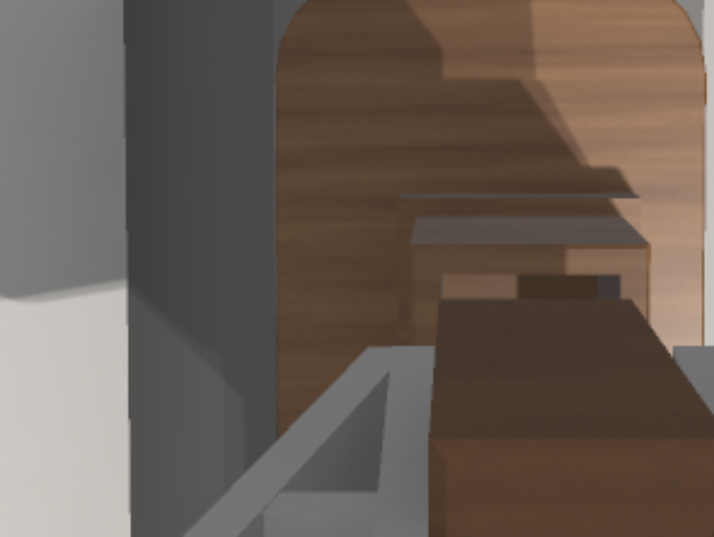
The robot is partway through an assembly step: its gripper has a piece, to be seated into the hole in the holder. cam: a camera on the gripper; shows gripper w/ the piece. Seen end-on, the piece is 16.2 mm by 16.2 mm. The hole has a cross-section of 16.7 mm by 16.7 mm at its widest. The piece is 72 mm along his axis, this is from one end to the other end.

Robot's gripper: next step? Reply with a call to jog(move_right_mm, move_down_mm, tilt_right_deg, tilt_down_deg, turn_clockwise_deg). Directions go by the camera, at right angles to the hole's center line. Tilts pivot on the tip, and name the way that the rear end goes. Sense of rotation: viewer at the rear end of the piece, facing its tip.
jog(0.2, 0.0, 0, 0, 0)
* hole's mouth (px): [530, 364]
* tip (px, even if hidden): [534, 391]
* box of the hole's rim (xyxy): [440, 274, 621, 453]
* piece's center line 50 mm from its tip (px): [561, 509]
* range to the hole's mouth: 21.0 cm
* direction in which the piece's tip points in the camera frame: [0.00, -0.09, 1.00]
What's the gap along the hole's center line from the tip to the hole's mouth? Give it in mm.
Hard to tell from nearly end-on: about 6 to 28 mm. A side view would help.
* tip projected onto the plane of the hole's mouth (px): [527, 364]
